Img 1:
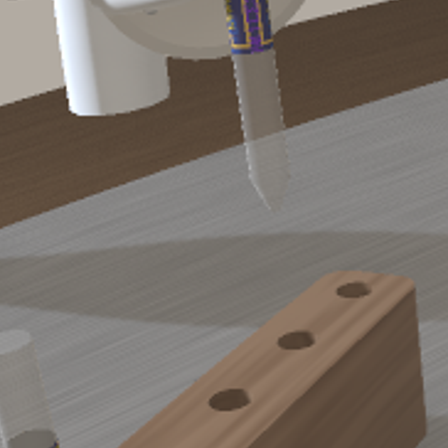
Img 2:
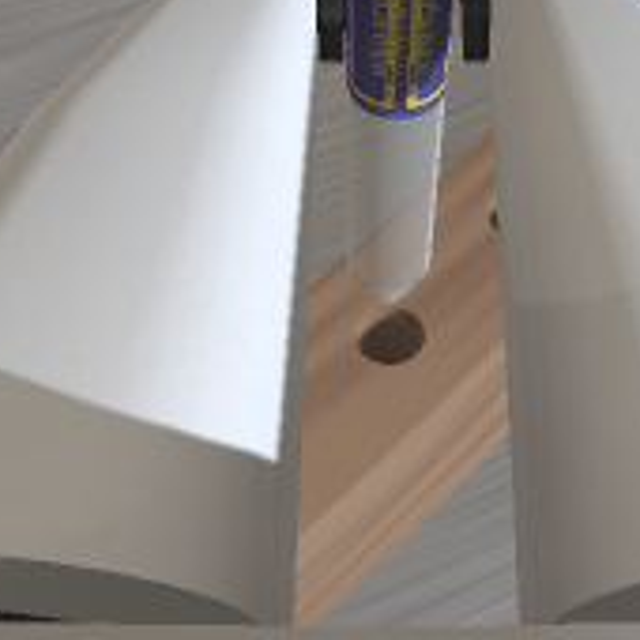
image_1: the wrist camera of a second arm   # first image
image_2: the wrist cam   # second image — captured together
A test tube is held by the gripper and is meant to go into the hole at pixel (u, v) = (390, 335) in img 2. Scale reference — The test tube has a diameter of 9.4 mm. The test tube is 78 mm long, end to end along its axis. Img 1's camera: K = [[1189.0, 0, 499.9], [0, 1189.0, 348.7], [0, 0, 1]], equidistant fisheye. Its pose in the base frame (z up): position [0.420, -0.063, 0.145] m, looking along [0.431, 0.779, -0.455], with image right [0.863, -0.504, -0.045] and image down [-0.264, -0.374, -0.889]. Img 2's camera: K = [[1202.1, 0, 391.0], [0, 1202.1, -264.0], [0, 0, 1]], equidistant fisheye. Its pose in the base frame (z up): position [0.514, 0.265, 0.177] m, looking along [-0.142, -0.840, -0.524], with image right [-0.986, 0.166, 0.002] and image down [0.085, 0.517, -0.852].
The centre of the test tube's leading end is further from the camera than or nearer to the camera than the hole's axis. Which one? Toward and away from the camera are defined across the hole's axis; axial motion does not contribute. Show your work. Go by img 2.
Img 2: tip at (386, 295), hole at (390, 335)
Img 1: tip at (275, 210), hole at (297, 340)
Let g be the gap along the axis, d the offset away from img 2's camera, and s the offset to the right in img 2
s ≈ -0.4 mm
In img 2 it looks 4.8 mm out along the axis: 0.5 g + 0.87 d = 4.8
In img 1 it looks 30.8 mm out along the axis: 0.9 g - 0.43 d - 0.07 s = 30.8
Solving: g = 28.9 mm, d = -11.1 mm
So: nearer
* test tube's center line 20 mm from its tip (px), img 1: (263, 129)
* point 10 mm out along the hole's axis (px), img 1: (292, 301)
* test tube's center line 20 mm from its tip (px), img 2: (391, 199)
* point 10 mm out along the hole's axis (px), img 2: (390, 300)
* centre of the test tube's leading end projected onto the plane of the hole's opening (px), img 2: (387, 402)
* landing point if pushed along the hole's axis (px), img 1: (289, 321)
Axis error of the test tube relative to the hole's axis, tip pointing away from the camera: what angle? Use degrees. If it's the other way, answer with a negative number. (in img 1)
0
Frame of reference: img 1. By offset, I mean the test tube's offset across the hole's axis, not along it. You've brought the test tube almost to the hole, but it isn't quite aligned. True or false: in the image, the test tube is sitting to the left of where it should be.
True
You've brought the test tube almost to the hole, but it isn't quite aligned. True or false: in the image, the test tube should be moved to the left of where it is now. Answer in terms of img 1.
False
